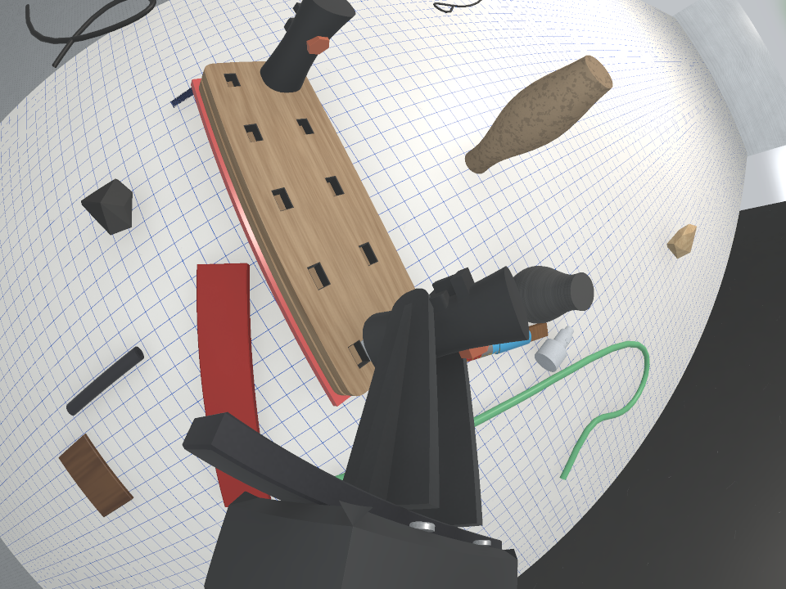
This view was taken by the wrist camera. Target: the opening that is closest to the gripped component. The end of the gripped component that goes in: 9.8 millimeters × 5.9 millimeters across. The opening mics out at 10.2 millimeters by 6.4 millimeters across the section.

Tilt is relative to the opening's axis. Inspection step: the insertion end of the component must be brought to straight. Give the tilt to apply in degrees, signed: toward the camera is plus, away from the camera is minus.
-19.7°

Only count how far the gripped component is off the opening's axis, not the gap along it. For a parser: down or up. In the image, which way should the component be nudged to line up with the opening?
down

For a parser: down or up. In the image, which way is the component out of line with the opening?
up

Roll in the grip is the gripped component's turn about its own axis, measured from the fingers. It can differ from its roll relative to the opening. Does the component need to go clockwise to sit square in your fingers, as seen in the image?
No

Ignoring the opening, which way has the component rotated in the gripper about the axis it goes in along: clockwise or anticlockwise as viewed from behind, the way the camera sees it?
clockwise

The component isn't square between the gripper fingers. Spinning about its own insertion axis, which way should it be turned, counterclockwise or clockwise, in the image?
counterclockwise

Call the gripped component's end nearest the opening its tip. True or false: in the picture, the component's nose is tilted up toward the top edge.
False
